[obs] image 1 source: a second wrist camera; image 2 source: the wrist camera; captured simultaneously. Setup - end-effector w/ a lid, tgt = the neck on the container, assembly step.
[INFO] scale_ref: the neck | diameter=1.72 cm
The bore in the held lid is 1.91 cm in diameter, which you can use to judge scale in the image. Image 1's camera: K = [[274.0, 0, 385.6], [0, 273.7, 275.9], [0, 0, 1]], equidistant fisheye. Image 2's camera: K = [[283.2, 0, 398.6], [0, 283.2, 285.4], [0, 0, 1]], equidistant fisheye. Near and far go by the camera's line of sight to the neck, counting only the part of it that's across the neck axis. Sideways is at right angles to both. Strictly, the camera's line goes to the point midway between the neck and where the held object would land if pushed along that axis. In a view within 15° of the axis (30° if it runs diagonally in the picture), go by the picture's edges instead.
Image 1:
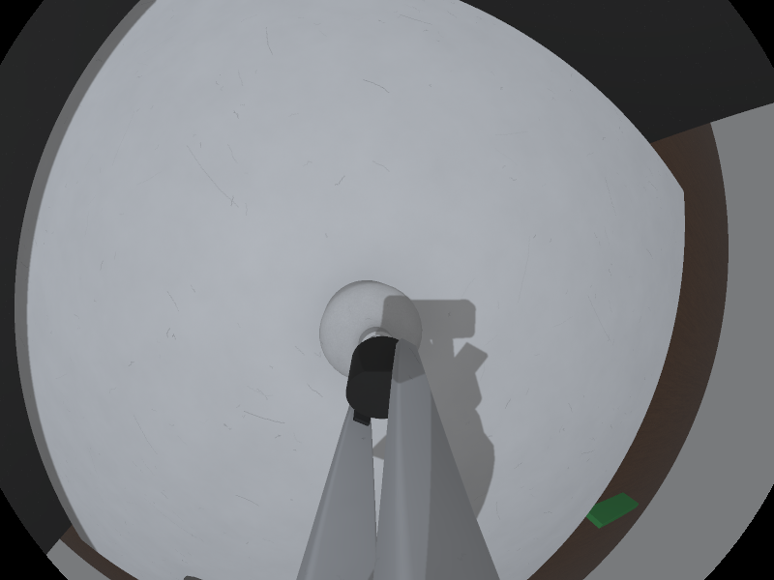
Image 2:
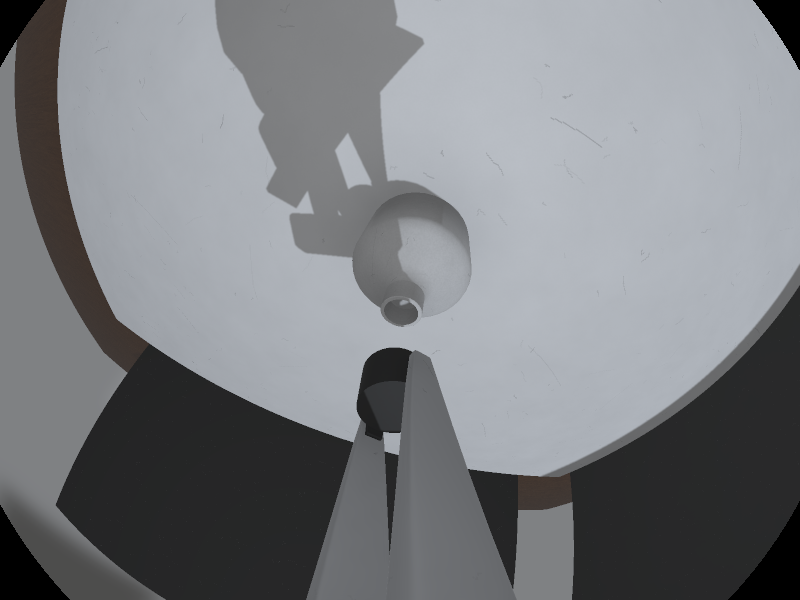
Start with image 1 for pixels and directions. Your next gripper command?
Tilt the lid's back end 15° right and 14° toward the camera, pivoting on its leading end. Move the lid 4.2 mm away from the camera. Then guide it straight on.

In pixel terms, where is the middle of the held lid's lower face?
(382, 361)

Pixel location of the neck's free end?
(378, 349)

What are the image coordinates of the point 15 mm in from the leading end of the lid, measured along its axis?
(381, 389)

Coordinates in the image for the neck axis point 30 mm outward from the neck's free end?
(389, 373)

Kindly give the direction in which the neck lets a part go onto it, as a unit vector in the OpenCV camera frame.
[-0.16, -0.03, 0.99]

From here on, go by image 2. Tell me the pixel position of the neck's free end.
(401, 312)

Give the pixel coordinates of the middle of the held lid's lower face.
(394, 373)

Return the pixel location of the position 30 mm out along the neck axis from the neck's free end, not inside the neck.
(386, 373)

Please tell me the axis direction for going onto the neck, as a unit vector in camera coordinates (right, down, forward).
[0.16, -0.61, 0.78]

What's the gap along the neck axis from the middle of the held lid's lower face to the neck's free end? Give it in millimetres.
27.2 mm

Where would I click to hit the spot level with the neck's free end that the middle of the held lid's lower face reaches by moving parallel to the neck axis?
(406, 319)

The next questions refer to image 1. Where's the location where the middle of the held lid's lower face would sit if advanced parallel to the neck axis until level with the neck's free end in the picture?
(373, 342)

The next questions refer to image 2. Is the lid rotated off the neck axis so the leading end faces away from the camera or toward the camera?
away

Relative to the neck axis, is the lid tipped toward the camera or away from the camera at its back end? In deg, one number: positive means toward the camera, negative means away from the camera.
19

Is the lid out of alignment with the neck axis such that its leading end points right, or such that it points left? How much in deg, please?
left, 6°

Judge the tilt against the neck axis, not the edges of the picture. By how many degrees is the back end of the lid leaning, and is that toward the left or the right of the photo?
6°, toward the right.
